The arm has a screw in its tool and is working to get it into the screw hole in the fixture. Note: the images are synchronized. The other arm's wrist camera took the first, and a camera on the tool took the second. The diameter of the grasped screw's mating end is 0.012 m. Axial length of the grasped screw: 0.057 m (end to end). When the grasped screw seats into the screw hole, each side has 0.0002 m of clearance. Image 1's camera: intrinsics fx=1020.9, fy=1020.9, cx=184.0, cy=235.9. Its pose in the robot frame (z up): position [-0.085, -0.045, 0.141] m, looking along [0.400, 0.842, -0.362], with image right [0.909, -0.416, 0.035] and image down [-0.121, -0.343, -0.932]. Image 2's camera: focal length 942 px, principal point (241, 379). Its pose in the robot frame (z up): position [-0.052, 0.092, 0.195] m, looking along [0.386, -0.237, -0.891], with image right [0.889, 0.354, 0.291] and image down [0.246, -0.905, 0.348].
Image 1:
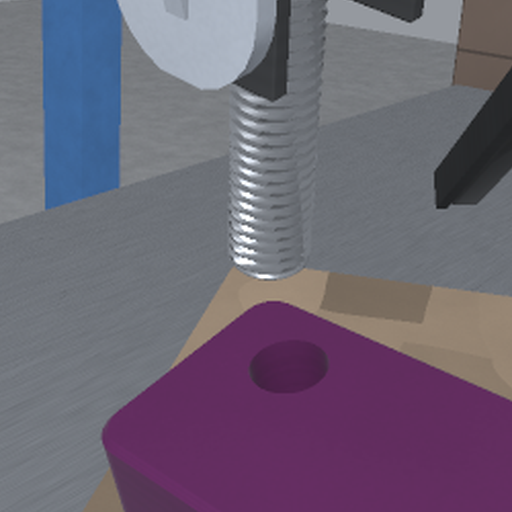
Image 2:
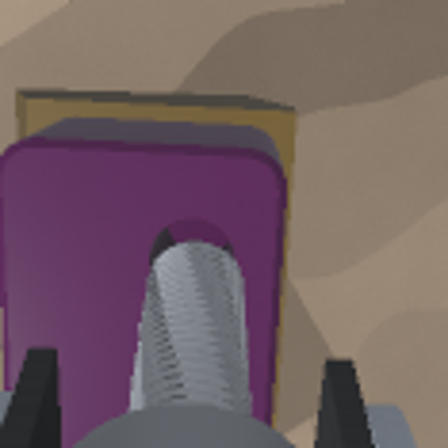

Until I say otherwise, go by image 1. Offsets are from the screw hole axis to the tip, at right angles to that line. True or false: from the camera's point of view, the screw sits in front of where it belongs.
False
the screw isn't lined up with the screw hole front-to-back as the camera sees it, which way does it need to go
forward, toward the camera
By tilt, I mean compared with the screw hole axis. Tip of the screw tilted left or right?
Left
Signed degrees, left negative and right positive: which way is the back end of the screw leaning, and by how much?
+9°
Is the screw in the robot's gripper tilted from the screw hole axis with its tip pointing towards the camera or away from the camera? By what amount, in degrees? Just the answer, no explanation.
6° away
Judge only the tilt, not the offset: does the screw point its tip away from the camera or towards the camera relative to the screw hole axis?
away
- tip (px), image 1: (268, 255)
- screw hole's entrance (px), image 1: (288, 366)
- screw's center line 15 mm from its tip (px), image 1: (272, 170)
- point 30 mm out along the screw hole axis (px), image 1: (261, 200)
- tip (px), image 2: (195, 283)
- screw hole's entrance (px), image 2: (192, 260)
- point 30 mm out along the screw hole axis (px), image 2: (179, 320)
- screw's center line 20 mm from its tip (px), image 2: (192, 363)
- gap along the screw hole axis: 19.4 mm
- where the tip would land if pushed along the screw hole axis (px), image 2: (201, 249)
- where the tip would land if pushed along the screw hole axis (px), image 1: (285, 357)
